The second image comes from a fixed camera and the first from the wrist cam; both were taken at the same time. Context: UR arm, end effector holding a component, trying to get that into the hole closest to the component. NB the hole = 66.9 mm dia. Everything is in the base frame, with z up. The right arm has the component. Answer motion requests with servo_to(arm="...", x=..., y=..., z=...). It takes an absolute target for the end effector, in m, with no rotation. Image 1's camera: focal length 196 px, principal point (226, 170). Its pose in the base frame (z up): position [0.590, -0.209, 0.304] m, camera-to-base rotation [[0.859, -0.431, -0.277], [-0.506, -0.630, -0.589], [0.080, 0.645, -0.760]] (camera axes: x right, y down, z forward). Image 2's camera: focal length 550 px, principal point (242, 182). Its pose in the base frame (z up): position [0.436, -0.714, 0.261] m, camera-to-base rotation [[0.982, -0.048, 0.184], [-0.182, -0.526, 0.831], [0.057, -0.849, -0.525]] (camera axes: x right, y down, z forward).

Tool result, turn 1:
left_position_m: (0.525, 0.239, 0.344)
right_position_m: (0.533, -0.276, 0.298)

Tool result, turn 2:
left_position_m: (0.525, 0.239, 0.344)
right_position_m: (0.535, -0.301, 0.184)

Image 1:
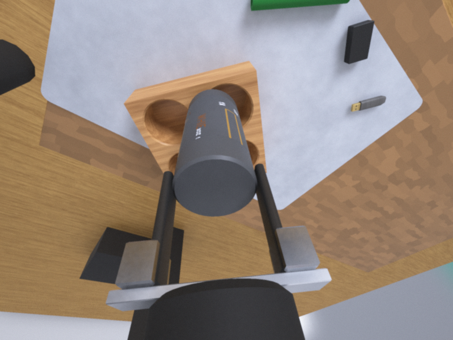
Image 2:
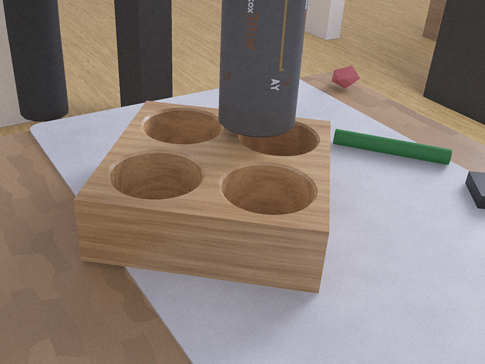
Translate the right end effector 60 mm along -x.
servo_to(arm="right", x=0.475, y=-0.301, z=0.184)
